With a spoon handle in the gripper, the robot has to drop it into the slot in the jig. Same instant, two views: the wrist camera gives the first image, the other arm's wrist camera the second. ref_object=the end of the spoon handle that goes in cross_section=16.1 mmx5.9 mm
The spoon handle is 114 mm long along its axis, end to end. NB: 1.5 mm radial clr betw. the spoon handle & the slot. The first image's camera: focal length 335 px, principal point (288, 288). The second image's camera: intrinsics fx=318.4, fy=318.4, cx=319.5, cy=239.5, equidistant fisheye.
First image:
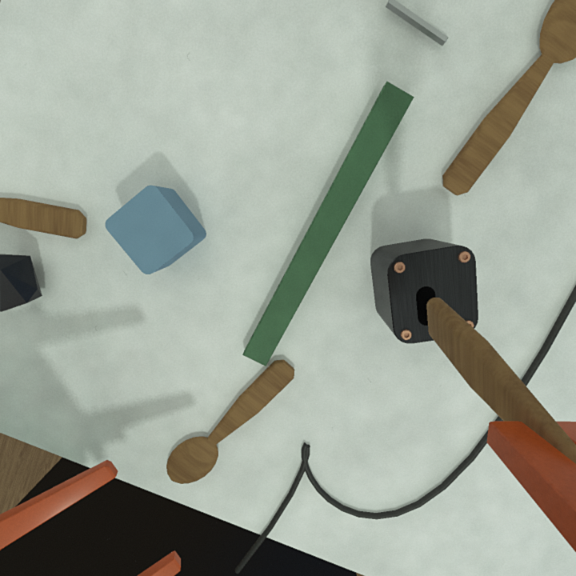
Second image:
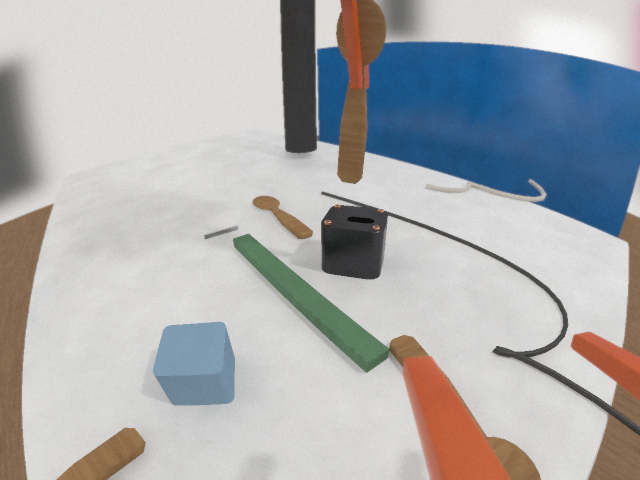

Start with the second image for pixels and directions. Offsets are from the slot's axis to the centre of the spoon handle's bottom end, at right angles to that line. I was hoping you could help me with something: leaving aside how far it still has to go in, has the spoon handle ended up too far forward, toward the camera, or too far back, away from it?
forward
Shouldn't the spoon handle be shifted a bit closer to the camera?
No
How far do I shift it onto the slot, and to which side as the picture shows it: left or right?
8 mm to the right
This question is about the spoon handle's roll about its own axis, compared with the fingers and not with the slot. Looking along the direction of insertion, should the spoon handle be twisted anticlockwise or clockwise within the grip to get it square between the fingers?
clockwise
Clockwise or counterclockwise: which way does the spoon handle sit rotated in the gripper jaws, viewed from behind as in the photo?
Counterclockwise
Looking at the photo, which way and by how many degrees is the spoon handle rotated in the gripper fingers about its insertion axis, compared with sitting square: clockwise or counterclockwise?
counterclockwise, 11°
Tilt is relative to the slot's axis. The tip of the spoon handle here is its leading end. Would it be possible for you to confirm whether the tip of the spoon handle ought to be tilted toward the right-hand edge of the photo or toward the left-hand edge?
It ought to be tilted toward the right-hand edge.
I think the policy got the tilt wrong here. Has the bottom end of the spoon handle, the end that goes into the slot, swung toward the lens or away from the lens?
away
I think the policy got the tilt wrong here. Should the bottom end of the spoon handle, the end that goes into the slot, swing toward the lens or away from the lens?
toward
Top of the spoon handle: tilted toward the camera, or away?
Toward
